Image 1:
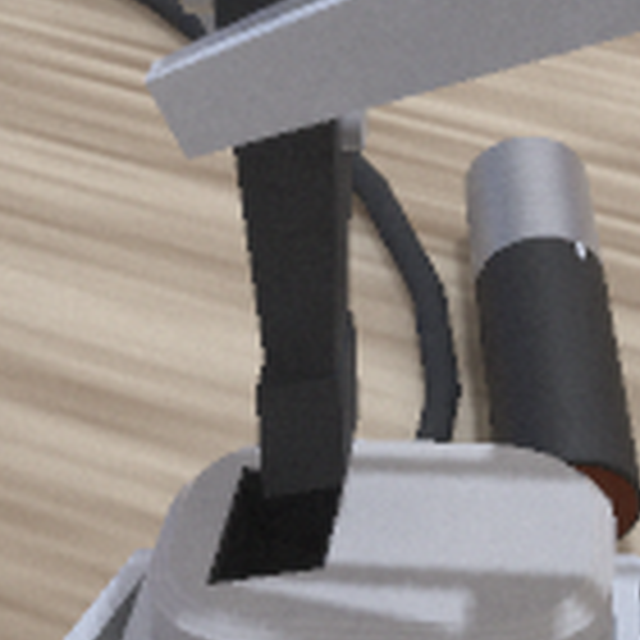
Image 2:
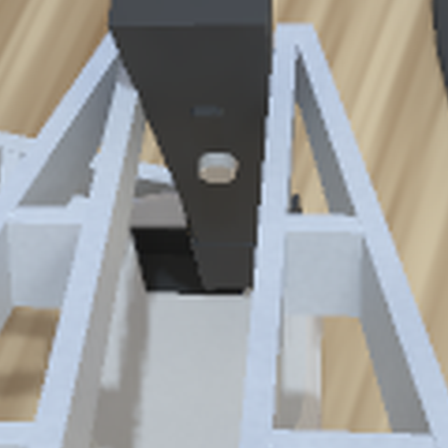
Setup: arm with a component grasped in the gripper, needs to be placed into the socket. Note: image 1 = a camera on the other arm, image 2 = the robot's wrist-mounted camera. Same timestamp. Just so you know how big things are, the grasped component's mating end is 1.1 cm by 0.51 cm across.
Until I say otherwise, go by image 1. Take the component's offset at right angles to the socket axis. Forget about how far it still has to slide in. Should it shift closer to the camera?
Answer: Yes
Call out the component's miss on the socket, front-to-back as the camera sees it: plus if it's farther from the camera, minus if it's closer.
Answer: +4.6 mm
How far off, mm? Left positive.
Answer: -2.5 mm
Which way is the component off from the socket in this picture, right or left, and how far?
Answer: Right, 2.5 mm
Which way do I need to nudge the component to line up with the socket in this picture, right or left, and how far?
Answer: Left, 2.5 mm
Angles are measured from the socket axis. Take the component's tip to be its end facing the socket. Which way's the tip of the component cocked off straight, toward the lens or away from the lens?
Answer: Away
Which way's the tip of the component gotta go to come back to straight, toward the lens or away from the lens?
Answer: Toward
